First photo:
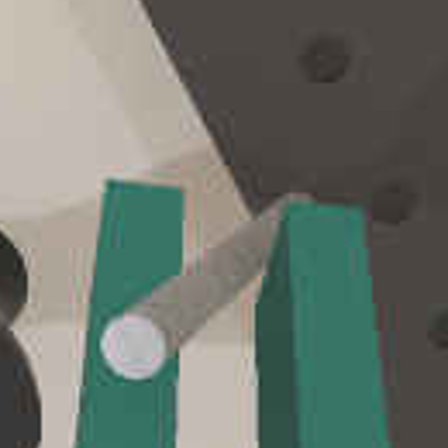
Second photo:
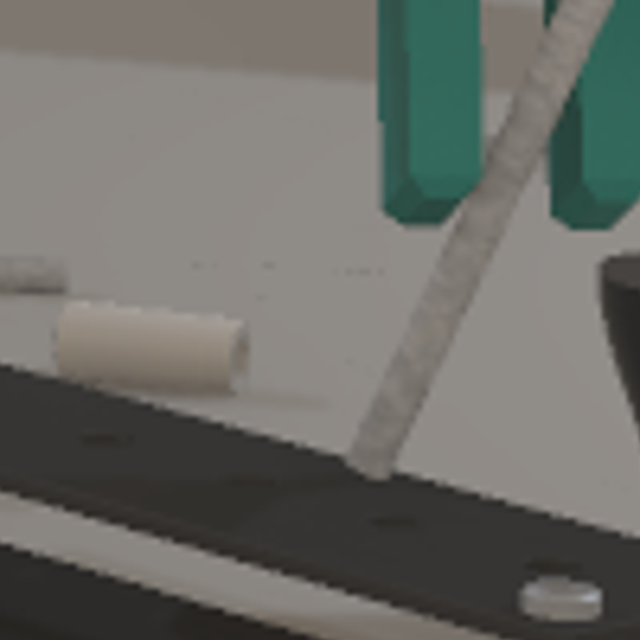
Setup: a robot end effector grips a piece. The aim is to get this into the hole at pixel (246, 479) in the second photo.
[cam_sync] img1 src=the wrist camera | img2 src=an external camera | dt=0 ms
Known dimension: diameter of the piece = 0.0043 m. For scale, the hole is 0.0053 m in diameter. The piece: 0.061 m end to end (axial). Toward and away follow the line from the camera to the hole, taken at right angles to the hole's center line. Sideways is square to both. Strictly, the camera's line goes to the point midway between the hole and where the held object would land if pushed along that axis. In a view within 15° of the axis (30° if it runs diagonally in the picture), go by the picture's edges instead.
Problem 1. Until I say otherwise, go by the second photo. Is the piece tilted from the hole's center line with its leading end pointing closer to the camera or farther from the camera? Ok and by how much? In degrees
farther, 8°
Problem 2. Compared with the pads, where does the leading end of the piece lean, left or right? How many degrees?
left, 19°
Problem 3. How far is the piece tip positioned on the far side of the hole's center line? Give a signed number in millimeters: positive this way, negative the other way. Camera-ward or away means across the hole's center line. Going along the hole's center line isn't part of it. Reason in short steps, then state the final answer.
The second photo: leading end at (366, 467), hole at (246, 479)
The first photo: leading end at (296, 210), hole at (393, 203)
Let g be the gap along the axis, d the offset away from the second photo's camera, and s the offset to the right in the second photo
s ≈ 10.9 mm
In the second photo it looks 1.7 mm out along the axis: 0.98 g + 0.21 d = 1.7
In the first photo it looks -10.1 mm across the axis (right is positive): -0.74 d - 0.67 s = -10.1
Solving: g = 0.9 mm, d = 3.8 mm
Answer: +3.8
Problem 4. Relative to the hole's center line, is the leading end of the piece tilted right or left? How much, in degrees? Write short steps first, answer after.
Leading end at (366, 467)
30 mm back along its center line: (501, 181)
If it were straight, that would be at (384, 142)
The difference has a component of 118.3 px right
At about 11.03 px/mm, that's 118.3 / 11.03 = 10.7 mm
Its tail end leans asin(10.7 / 30) = 21° that way, so its leading end points left
Answer: left, 21°
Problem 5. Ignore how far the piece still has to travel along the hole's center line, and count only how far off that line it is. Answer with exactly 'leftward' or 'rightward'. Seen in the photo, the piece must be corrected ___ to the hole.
leftward
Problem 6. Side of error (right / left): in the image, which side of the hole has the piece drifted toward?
Right
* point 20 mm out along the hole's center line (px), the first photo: (433, 277)
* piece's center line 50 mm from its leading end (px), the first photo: (178, 309)
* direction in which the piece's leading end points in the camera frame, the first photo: [0.24, -0.02, 0.97]
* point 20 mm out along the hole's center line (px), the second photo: (258, 262)
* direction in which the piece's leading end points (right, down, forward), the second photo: [-0.40, 0.89, 0.20]
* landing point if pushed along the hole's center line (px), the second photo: (366, 478)
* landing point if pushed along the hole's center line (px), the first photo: (295, 207)
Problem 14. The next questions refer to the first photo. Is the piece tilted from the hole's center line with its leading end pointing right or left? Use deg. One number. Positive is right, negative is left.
+10
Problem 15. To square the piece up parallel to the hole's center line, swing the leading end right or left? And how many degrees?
left, 10°
